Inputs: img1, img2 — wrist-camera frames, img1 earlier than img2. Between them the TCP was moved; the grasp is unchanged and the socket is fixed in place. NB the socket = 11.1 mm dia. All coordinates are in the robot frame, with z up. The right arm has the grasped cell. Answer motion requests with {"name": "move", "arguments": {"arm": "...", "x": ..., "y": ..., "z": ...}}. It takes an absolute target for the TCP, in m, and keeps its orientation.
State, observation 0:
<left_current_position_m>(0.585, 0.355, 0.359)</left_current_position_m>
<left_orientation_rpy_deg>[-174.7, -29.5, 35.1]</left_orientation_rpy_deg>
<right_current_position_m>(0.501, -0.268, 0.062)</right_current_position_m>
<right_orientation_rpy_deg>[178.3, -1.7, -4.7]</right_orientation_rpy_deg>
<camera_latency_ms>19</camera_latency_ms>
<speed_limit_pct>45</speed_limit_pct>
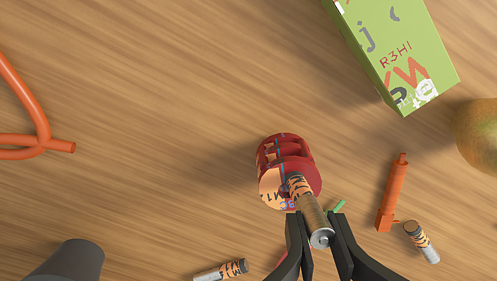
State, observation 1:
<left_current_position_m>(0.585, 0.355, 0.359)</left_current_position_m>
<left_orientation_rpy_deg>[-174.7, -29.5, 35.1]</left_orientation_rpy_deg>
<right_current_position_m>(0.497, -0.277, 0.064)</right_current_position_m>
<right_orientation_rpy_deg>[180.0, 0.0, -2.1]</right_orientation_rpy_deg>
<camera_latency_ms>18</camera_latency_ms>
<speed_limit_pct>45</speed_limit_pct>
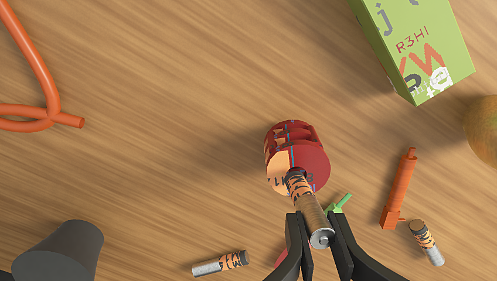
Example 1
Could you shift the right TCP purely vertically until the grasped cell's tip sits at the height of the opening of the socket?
{"name": "move", "arguments": {"arm": "right", "x": 0.497, "y": -0.277, "z": 0.061}}
